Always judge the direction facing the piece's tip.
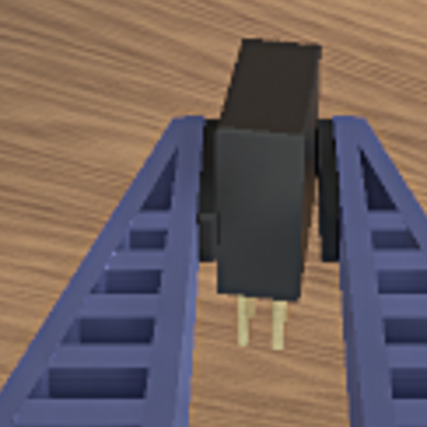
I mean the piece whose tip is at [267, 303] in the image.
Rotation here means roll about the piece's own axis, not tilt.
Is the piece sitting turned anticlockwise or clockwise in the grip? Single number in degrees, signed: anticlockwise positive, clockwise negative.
8
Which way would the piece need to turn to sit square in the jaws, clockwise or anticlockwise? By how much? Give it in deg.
8° clockwise
